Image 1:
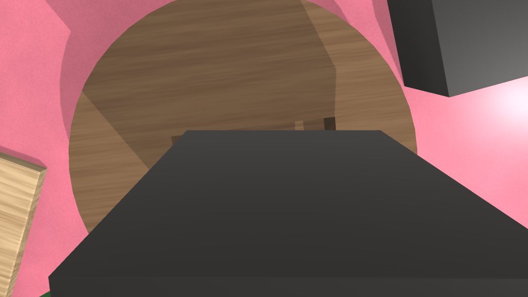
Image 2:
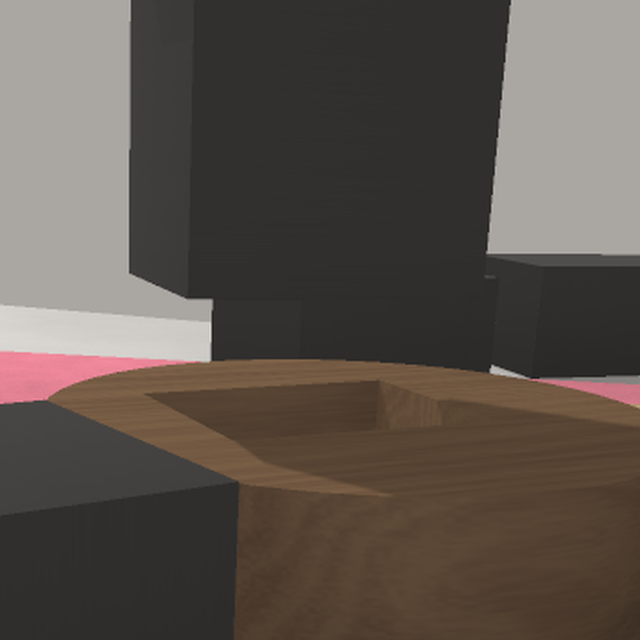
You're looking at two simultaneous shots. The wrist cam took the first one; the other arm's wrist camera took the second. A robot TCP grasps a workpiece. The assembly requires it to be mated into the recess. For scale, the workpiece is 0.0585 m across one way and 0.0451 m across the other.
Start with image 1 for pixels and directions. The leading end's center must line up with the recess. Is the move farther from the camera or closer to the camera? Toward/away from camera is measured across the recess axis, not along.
Farther
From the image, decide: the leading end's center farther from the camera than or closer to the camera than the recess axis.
Closer
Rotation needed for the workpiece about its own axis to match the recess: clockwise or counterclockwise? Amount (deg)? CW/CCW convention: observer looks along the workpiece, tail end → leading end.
Counterclockwise, 7°
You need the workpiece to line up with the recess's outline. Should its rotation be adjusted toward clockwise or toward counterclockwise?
It should be adjusted toward counterclockwise.
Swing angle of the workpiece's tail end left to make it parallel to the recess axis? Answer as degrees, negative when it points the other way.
0
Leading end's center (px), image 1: x=282, y=200
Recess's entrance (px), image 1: x=260, y=187
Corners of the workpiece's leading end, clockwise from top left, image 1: x=187, y=130, x=380, y=130, x=371, y=266, x=192, y=266
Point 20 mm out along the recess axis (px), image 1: x=260, y=206
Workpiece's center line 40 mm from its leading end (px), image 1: x=291, y=263
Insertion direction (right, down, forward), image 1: [0.00, -0.22, 0.98]
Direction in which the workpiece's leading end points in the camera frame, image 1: [0.00, -0.22, 0.98]
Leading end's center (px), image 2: x=297, y=285
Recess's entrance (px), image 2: x=315, y=406
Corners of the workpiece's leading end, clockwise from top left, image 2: x=128, y=273, x=383, y=273, x=482, y=297, x=187, y=299
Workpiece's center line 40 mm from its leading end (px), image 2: x=307, y=72
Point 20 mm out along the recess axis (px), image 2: x=320, y=311
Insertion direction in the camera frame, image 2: [-0.03, 0.95, 0.30]
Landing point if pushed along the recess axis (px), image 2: x=290, y=411
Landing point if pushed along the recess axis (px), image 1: x=279, y=176
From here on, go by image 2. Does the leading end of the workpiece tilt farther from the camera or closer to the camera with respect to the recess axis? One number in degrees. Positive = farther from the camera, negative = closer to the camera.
0
